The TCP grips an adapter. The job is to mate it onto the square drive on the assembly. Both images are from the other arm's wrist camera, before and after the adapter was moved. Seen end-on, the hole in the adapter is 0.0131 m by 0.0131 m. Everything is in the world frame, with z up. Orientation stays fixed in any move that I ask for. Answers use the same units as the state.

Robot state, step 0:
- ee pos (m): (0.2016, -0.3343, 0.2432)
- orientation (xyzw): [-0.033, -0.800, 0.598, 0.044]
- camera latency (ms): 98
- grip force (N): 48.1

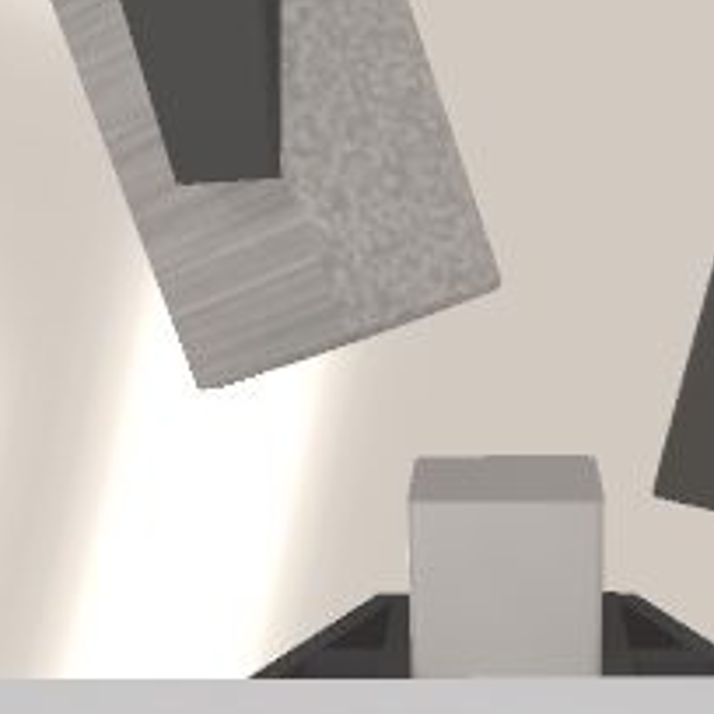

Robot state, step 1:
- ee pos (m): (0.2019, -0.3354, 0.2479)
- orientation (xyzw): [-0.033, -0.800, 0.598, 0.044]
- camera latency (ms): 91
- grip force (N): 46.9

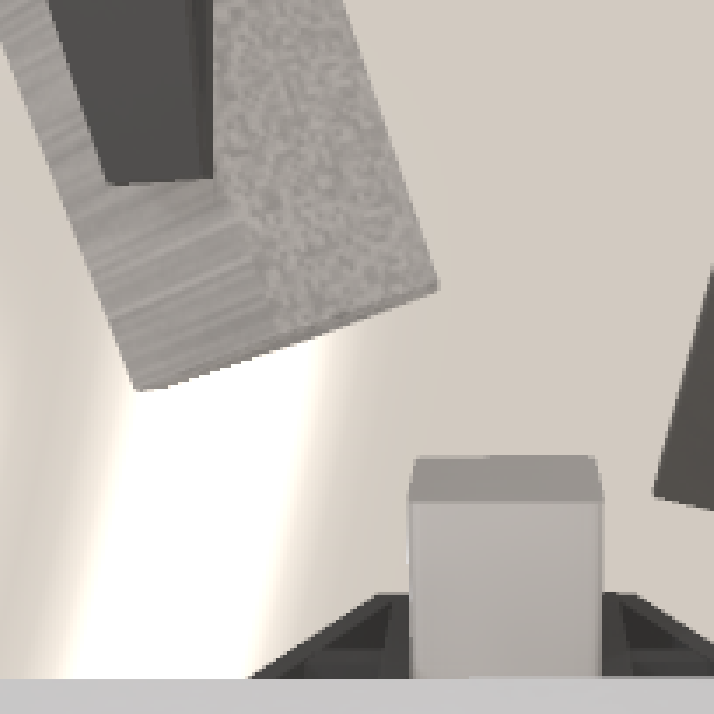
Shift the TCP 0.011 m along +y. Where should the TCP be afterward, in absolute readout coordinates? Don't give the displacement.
(0.2019, -0.3244, 0.2479)

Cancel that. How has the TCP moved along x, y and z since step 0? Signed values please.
(0.0003, -0.0011, 0.0047)
